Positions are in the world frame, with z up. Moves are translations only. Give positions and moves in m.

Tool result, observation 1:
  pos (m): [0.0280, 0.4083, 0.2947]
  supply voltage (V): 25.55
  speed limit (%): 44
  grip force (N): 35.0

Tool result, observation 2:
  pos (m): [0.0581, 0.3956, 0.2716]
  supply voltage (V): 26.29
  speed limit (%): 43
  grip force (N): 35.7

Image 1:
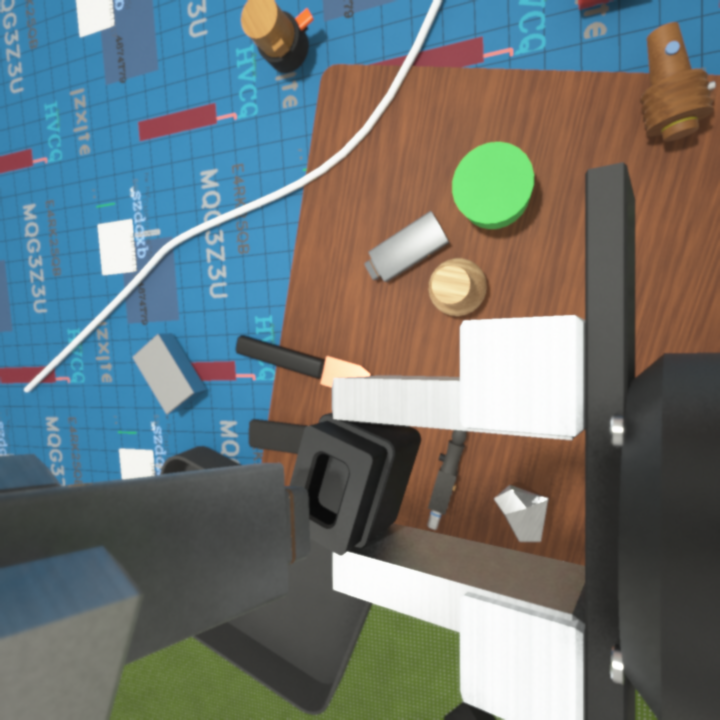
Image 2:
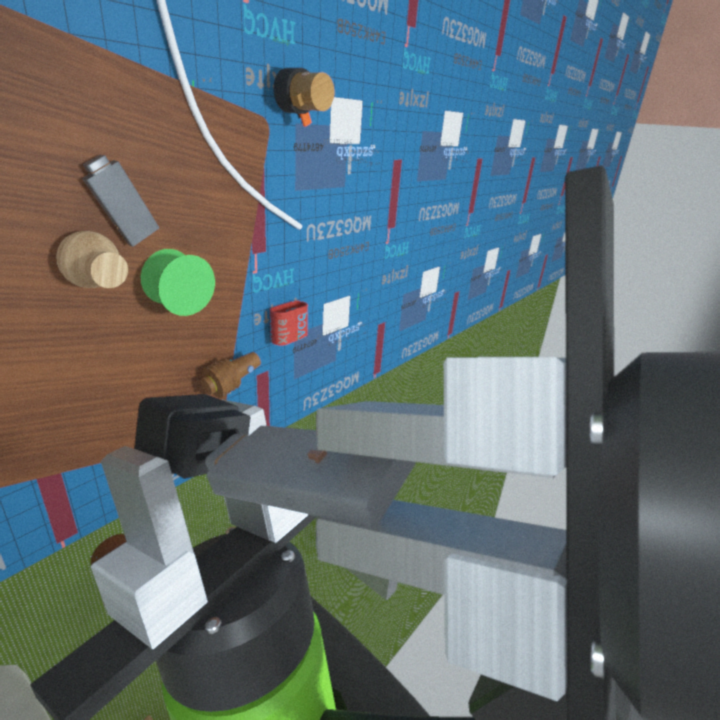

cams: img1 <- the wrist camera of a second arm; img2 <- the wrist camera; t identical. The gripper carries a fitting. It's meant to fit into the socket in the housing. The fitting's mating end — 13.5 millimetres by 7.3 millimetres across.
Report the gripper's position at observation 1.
[0.0280, 0.4083, 0.2947]
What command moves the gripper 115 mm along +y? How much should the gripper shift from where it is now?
[0.0000, 0.1150, 0.0000]
